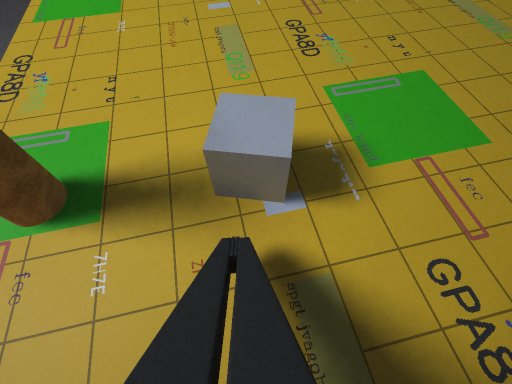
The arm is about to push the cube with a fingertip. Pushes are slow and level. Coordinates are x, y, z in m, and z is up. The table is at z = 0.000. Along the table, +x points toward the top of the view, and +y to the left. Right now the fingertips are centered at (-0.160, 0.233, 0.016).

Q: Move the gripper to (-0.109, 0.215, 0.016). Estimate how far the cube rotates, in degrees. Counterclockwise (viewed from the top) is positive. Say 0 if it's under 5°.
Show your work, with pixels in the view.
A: The push goes from (236, 245) to (269, 160).
In the view, it goes mostly up.
The center of mass is at (253, 149). Projected to the push's height, it's at (253, 155).
The push's line passes right of the center of mass.
Pushing up, right of the center of mass, turns it counterclockwise.
Answer: 24
